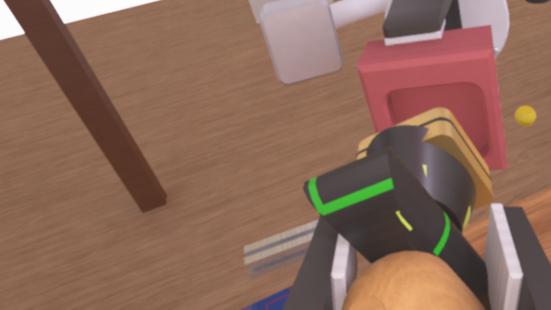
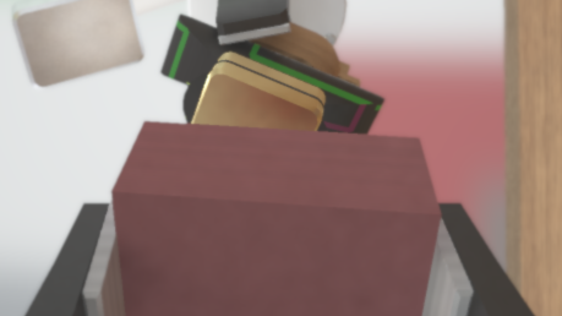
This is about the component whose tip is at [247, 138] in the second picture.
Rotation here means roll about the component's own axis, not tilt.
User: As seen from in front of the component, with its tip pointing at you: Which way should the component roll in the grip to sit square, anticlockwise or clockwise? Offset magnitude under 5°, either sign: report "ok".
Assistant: Anticlockwise
